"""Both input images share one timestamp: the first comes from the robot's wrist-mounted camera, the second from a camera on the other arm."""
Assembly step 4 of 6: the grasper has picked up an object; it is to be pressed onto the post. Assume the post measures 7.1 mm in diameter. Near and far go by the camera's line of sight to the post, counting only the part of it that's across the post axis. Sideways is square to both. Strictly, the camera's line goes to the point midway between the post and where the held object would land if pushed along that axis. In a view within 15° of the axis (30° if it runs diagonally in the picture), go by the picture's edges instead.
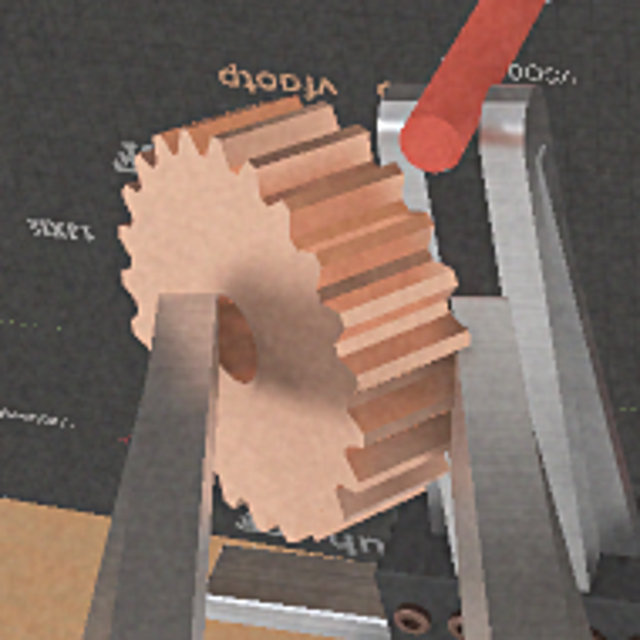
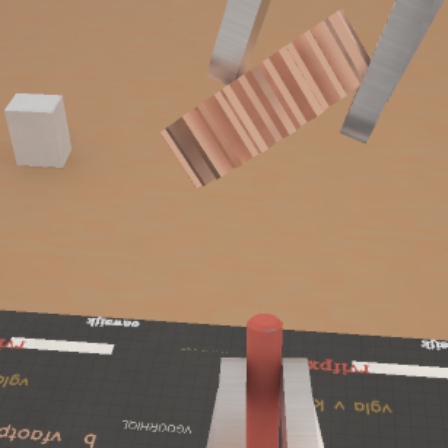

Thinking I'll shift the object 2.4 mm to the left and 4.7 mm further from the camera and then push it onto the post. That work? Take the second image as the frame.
Not yet. That move goes the wrong way. Swing the object's rear end 33.7° to the right and 8.4° nearer to the camera, pivoting on its leading end. Move the object 2.4 mm to the left and 4.7 mm nearer to the camera. Then slide it straight on.
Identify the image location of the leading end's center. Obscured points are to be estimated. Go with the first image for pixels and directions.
[335, 299]
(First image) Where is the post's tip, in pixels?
[427, 148]
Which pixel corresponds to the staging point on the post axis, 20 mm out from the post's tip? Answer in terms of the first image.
[370, 248]
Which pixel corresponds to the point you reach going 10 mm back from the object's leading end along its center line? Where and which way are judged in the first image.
[243, 334]
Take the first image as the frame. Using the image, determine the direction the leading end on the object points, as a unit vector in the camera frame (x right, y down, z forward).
[0.82, -0.30, 0.49]
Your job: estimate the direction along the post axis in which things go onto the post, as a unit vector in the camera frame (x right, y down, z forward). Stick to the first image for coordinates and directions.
[0.35, -0.54, 0.76]
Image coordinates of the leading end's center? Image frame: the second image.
[282, 129]
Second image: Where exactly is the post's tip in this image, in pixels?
[264, 319]
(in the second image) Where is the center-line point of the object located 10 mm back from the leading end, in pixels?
[252, 79]
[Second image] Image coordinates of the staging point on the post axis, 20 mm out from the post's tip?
[267, 221]
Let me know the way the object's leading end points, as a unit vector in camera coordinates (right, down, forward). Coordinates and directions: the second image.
[0.54, 0.80, 0.27]
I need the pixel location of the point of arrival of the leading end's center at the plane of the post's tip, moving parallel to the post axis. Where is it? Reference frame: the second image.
[277, 308]
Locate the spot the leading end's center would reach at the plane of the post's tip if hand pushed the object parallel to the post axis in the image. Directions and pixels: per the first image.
[445, 110]
